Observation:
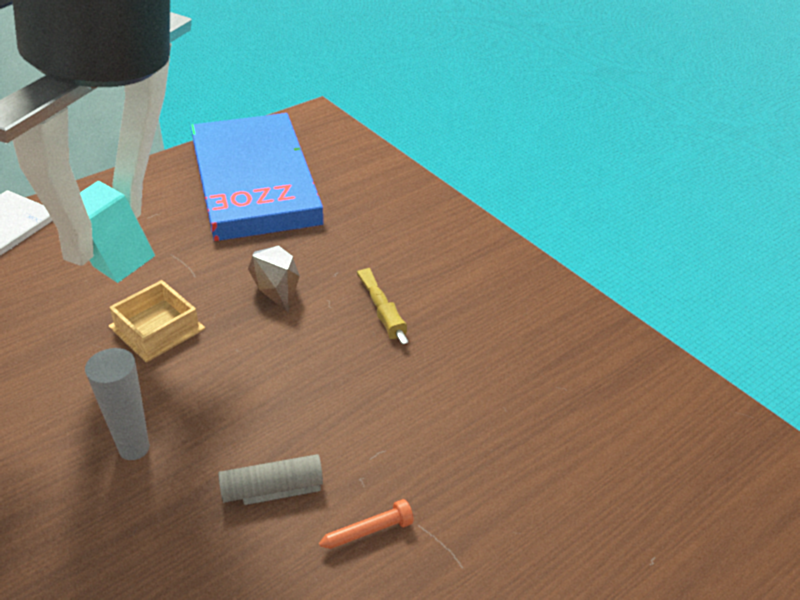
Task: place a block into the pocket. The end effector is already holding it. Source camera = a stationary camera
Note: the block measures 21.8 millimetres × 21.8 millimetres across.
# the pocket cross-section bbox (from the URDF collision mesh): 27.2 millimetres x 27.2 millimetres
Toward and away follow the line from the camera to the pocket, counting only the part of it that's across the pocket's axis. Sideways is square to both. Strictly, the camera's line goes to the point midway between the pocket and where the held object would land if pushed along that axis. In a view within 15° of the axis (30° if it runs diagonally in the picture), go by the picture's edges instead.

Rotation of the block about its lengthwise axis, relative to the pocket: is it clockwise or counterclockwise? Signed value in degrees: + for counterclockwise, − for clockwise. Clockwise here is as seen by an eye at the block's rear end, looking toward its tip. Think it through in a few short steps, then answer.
Across its tip, its midline runs from [107, 274] to [141, 250]
Matched to the pocket, that would run from [107, 274] to [142, 250]
So it's rolled about 2° counterclockwise
Answer: 2
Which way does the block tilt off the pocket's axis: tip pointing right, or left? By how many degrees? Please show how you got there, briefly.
Tip at [124, 262]
30 mm back along its center line: [97, 212]
If it were straight, that would be at [111, 210]
The difference has a component of 14.5 px left
At about 2.35 px/mm, that's 14.5 / 2.35 = 6.2 mm
Its rear end leans asin(6.2 / 30) = 12° that way, so its tip points right
Answer: Right, 12°
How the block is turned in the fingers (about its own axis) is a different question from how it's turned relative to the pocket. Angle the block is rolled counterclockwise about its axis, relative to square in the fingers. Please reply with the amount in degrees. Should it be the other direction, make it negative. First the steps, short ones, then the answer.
Across its tip, its midline runs from [107, 274] to [141, 250]
Square in the fingers, that would run from [114, 276] to [134, 248]
So it's rolled about 27° clockwise
Answer: -27
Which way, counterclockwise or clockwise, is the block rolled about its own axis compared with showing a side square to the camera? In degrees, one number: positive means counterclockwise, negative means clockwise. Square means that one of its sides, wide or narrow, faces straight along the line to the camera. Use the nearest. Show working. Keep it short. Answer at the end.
Across its tip, its midline runs from [107, 274] to [141, 250]
Square to the camera, that would run from [105, 272] to [144, 253]
So it's rolled about 17° counterclockwise
Answer: 17
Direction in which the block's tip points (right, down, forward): [0.19, 0.71, 0.68]
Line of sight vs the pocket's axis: 49°
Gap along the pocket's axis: 31.8 mm
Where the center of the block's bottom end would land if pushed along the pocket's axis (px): [137, 312]
